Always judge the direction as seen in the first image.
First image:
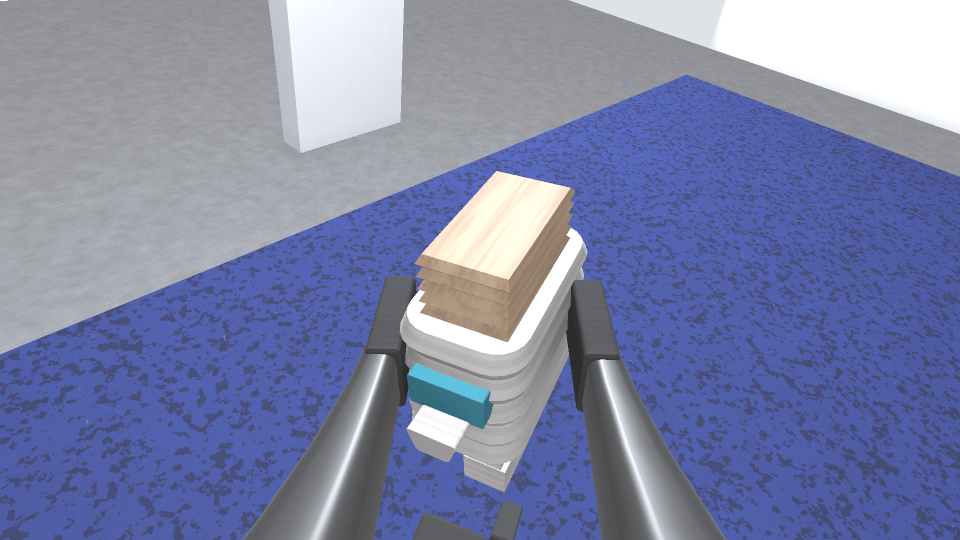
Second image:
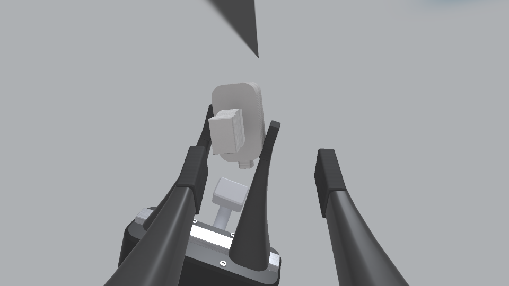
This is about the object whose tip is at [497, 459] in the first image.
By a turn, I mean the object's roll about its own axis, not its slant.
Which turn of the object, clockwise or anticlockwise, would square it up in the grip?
Anticlockwise

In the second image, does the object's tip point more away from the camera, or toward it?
Toward

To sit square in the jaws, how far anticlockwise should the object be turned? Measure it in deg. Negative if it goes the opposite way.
24

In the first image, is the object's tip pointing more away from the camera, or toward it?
Away
